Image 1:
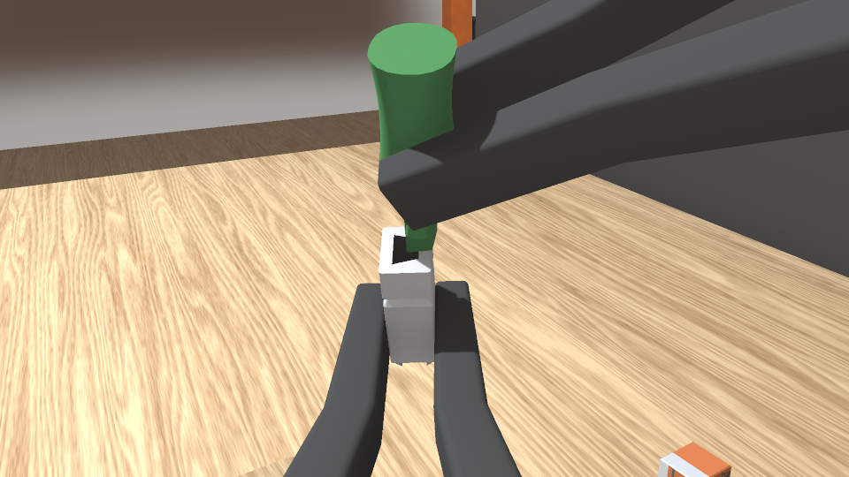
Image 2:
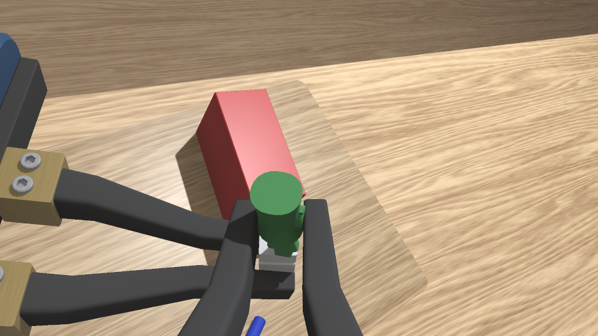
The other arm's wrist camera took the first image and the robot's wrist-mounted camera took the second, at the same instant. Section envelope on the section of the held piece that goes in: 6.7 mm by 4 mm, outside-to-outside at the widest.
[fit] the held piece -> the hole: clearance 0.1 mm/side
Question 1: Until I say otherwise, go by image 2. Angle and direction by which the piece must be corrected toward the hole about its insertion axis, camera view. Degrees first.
10° counterclockwise
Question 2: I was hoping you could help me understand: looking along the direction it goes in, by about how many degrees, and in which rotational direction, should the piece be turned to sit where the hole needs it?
10° counterclockwise
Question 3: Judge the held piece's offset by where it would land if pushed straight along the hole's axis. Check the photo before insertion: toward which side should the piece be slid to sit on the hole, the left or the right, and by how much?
The left, 1.9 mm
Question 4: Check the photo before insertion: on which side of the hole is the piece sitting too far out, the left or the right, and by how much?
The right, 1.9 mm
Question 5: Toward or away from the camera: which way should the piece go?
Away from the camera
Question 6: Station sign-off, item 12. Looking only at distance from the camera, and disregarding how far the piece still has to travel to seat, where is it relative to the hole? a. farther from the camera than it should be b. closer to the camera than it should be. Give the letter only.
b
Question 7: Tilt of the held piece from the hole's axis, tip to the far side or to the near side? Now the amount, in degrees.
far side, 1°
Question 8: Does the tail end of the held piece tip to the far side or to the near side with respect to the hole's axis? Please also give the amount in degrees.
near side, 1°
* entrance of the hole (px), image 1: (405, 249)
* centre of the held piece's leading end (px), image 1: (422, 239)
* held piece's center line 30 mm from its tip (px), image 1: (414, 83)
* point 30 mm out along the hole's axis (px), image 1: (390, 83)
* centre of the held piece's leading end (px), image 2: (284, 250)
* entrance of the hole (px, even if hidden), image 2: (278, 241)
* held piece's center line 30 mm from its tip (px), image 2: (277, 203)
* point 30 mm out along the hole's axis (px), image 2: (281, 191)
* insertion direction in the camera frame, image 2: [-0.06, 0.53, 0.85]
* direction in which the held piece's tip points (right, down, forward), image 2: [0.02, 0.51, 0.86]
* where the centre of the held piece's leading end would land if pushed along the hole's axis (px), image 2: (284, 250)
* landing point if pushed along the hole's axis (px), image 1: (423, 241)
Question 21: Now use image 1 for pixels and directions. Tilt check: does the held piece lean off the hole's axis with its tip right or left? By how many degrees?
left, 1°
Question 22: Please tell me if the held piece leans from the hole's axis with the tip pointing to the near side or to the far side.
far side
